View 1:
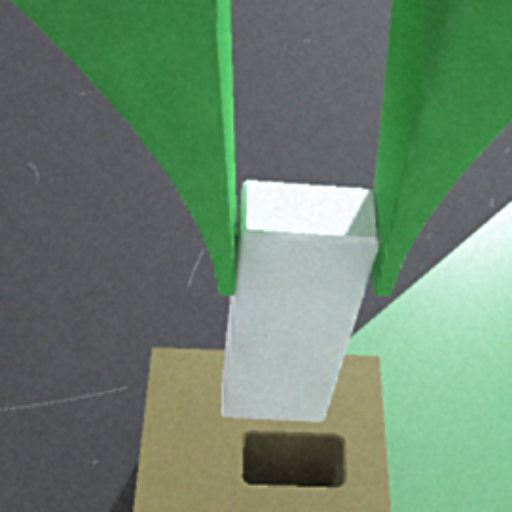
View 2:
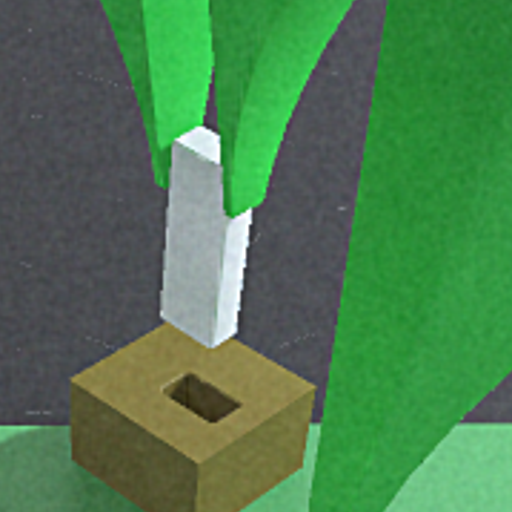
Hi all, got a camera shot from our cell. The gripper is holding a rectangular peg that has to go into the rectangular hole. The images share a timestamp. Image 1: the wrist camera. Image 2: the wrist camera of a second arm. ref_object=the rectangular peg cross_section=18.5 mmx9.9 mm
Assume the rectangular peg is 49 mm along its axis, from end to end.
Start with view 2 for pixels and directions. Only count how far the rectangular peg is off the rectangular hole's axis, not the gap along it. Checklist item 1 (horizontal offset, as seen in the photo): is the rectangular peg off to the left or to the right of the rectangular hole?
Left
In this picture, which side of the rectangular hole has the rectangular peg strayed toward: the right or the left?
It has strayed toward the left.
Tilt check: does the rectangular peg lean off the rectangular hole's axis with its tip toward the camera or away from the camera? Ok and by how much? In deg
away, 4°
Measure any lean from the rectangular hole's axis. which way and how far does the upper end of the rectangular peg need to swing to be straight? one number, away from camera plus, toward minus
+4°
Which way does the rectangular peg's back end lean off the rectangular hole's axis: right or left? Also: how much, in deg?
right, 1°
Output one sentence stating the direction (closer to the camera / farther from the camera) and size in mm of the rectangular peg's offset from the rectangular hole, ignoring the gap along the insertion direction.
The rectangular peg is 5.0 mm farther from the camera.
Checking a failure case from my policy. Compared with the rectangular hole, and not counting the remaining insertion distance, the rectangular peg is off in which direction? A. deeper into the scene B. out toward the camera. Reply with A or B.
A
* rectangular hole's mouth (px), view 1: (293, 459)
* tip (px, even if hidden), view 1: (272, 397)
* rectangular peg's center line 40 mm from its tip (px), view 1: (302, 254)
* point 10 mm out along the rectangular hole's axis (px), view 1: (296, 433)
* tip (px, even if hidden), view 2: (197, 326)
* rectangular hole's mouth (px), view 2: (200, 396)
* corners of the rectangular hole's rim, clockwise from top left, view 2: (159, 389), (188, 371), (242, 404), (213, 423)
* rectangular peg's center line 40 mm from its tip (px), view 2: (211, 185)
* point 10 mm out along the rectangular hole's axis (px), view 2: (202, 365)
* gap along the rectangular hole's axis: 18.5 mm
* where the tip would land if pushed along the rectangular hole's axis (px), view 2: (193, 384)
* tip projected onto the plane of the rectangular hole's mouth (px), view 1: (268, 448)
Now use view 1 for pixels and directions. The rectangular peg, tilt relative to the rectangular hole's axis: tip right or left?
left
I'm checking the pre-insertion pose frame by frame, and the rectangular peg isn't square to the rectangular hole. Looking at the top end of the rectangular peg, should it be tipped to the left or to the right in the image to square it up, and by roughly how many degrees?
To the left, about 3°
